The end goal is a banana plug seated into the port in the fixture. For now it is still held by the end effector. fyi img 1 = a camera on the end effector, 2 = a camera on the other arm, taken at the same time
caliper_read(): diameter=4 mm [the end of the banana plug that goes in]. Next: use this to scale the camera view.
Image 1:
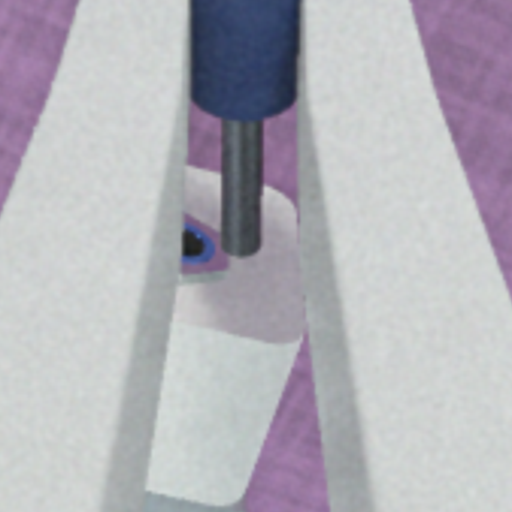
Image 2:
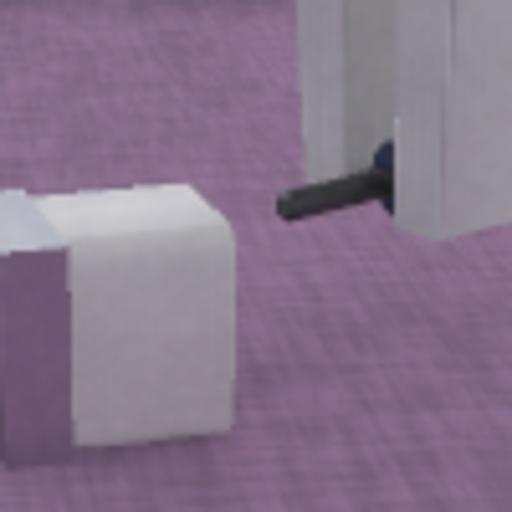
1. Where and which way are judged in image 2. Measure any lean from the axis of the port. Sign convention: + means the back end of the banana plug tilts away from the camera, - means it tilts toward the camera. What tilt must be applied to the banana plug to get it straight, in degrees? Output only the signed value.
-15

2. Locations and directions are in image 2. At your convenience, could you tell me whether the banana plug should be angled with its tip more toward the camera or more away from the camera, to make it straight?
Away

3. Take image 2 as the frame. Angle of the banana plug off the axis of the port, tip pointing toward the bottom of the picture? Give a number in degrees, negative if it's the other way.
7

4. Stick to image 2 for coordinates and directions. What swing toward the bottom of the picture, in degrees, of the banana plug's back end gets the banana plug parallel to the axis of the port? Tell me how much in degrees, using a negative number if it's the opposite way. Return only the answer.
7

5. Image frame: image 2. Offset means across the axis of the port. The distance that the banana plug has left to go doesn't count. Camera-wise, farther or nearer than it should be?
Nearer

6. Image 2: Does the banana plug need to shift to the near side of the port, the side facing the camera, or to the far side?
far
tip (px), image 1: [240, 249]
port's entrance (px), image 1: [182, 242]
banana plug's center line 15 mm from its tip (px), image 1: [243, 117]
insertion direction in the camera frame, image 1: [-0.29, 0.90, 0.33]
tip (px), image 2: [282, 207]
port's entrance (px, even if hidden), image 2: [211, 284]
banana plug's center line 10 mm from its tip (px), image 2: [346, 192]
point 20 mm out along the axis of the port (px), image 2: [358, 269]
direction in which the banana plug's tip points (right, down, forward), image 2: [-0.85, 0.28, -0.45]
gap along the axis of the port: 7.9 mm
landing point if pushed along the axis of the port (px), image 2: [221, 213]
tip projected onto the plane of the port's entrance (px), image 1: [217, 314]

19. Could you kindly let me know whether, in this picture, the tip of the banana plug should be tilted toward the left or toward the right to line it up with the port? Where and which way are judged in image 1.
The tip should be tilted toward the left.
